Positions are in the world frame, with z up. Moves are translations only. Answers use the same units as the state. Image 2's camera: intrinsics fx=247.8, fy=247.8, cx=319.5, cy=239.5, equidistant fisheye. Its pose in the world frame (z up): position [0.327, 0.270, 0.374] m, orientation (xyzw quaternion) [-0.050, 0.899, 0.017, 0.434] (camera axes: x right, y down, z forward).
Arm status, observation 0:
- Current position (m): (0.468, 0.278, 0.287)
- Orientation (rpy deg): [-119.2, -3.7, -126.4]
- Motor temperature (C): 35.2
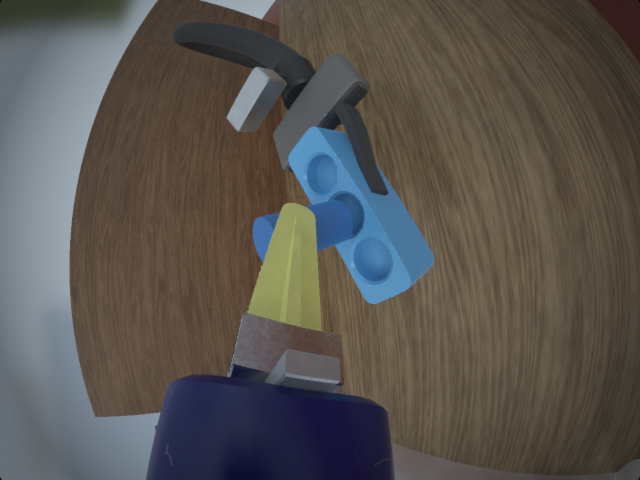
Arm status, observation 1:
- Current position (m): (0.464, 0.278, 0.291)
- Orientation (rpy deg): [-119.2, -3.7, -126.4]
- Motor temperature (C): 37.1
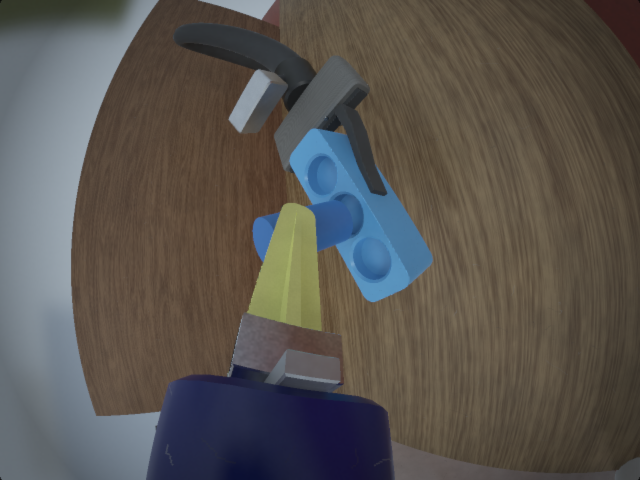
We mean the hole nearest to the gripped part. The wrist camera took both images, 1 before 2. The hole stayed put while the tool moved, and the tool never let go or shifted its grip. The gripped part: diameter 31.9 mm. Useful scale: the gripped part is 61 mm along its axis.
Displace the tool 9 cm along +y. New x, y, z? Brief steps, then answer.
Now at (0.464, 0.278, 0.291)
Move by (0.000, 0.090, 0.000)
x: 0.464 + 0.000 = 0.464
y: 0.278 + 0.090 = 0.368
z: 0.291 + 0.000 = 0.291
Answer: (0.464, 0.368, 0.291)

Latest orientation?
[-119.2, -3.7, -126.4]

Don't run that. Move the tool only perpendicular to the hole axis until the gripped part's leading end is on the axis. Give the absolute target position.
(0.463, 0.274, 0.291)
